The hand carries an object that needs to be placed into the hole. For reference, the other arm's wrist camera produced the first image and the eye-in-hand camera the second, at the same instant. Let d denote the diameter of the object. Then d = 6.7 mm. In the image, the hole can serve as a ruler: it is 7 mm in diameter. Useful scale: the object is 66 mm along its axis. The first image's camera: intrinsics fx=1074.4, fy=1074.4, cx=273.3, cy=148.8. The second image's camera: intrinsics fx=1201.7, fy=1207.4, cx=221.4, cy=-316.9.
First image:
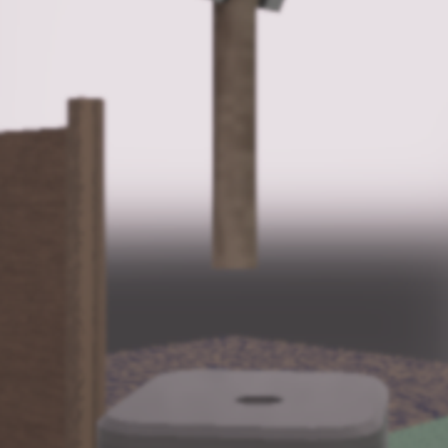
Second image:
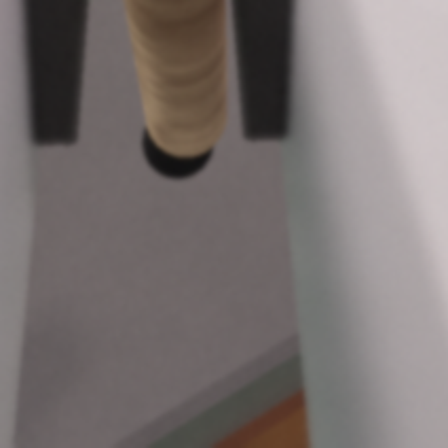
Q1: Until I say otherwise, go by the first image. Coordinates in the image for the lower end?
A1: (234, 267)
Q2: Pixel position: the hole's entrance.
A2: (259, 399)
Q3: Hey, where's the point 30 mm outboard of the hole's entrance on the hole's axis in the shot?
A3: (258, 191)
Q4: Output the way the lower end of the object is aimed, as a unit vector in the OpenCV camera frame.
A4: [0.00, 1.00, -0.07]
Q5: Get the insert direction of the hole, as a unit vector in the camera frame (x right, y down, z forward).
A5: [0.00, 1.00, -0.04]
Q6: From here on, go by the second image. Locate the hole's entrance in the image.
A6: (178, 141)
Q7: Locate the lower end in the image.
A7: (186, 114)
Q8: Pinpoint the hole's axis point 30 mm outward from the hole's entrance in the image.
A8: (173, 17)
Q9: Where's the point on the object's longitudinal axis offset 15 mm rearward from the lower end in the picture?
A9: (180, 48)
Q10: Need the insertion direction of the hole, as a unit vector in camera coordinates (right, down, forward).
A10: [-0.02, 0.61, 0.79]
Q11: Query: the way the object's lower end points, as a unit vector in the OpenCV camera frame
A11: [0.01, 0.60, 0.80]
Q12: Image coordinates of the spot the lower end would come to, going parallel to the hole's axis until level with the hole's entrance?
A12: (187, 180)
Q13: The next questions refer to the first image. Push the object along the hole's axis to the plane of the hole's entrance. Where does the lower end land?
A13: (235, 398)
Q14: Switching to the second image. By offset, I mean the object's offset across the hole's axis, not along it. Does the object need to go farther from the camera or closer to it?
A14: Farther from the camera, by 3.6 mm.
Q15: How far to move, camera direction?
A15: 3.6 mm away from the camera.
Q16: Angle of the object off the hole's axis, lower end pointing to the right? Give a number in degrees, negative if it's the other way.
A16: 1.5
